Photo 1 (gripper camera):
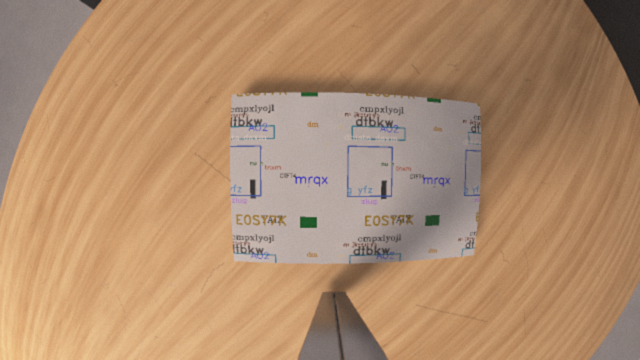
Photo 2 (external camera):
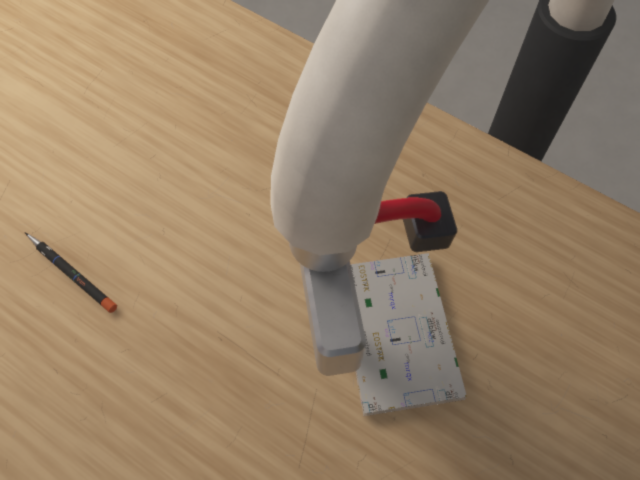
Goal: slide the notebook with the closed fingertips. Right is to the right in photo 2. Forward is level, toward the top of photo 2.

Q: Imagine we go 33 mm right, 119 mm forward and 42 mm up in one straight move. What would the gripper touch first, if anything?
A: Nothing
